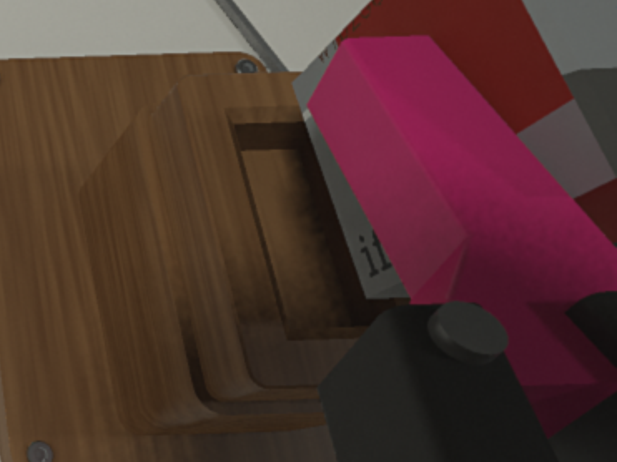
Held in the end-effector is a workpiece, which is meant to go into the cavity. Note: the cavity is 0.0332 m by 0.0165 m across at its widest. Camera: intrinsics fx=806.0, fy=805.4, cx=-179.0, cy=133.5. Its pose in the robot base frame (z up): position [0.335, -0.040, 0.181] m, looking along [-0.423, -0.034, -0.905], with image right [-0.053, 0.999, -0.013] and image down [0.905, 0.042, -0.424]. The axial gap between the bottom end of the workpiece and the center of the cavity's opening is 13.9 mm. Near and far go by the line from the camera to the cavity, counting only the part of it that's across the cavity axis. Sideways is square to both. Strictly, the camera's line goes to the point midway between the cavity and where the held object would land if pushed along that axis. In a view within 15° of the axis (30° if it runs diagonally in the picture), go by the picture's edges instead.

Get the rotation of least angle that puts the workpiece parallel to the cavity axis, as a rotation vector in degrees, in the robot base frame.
[-1, 2, 0]
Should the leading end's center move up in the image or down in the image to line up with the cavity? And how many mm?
Up, 1 mm
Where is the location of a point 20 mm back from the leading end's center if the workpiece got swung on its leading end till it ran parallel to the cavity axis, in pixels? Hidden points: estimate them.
[485, 120]
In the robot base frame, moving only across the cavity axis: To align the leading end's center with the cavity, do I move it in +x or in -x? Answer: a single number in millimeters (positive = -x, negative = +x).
1
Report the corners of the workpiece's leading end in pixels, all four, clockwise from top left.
[297, 92], [387, 89], [469, 289], [367, 292]
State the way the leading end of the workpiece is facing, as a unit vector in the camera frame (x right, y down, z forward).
[0.02, 0.46, 0.89]
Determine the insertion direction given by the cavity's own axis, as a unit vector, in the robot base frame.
[0.00, 0.00, -1.00]
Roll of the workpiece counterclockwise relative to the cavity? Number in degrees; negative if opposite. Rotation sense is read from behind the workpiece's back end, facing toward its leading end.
0
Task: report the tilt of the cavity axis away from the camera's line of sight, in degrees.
36°
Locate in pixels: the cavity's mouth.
[320, 214]
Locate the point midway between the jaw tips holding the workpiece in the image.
[474, 69]
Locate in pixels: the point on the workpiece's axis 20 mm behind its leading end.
[480, 113]
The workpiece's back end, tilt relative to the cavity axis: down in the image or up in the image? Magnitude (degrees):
Up, 2°
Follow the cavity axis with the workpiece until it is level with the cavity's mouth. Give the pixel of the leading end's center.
[321, 218]
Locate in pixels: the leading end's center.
[377, 184]
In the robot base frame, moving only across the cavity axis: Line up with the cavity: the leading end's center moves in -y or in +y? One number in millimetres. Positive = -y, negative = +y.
0
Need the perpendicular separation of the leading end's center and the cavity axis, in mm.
1 mm
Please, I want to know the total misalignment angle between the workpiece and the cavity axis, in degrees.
2°
